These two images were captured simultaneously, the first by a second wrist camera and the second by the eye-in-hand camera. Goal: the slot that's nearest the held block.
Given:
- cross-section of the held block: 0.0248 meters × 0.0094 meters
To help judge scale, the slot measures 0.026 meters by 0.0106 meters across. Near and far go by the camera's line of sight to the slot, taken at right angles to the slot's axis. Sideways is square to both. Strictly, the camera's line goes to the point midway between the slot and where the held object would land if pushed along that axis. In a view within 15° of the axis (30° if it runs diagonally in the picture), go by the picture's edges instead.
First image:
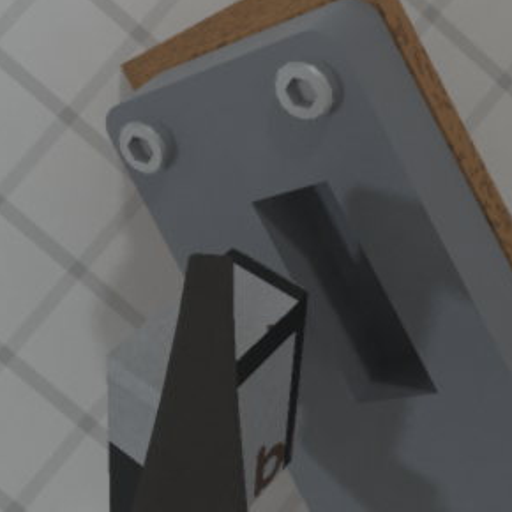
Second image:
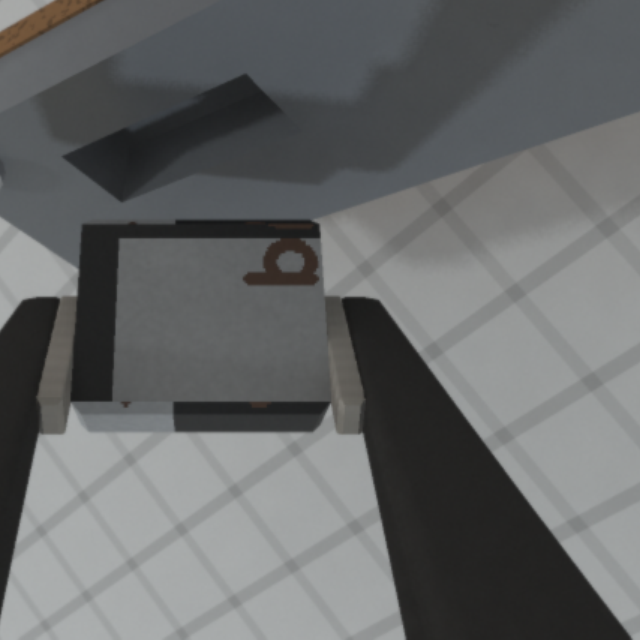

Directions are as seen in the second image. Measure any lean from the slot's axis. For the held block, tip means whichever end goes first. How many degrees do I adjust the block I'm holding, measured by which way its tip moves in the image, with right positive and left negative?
6°
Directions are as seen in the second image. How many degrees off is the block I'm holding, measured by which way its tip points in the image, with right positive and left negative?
-6°
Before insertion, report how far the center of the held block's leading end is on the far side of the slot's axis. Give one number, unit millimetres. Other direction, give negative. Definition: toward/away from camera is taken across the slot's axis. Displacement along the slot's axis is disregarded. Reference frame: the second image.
3.9
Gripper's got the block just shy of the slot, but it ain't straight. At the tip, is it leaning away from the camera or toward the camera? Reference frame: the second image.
Toward
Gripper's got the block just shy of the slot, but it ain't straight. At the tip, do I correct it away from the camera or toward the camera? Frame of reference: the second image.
Away
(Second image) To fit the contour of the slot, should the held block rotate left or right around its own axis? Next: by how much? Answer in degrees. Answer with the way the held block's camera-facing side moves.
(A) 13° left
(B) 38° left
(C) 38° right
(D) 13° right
B
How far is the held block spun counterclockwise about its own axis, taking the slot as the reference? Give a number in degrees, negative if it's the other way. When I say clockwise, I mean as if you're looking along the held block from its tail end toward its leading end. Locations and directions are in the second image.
-38
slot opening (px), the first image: [342, 295]
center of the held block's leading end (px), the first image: [268, 351]
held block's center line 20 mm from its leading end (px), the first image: [142, 477]
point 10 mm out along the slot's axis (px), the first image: [303, 349]
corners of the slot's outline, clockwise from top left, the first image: [251, 202], [326, 180], [438, 393], [357, 403]
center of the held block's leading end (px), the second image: [200, 234]
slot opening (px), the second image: [177, 144]
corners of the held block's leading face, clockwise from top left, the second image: [92, 219], [309, 219], [302, 248], [99, 248]
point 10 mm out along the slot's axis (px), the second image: [167, 218]
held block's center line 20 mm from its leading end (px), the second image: [200, 417]
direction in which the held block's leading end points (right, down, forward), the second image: [0.00, -0.89, 0.46]
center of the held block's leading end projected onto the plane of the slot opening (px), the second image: [207, 169]
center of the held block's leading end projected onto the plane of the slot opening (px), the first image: [305, 304]
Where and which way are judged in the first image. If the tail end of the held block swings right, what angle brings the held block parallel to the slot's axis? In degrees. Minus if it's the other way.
6
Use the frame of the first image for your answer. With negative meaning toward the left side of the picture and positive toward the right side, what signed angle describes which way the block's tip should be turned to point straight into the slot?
-6°
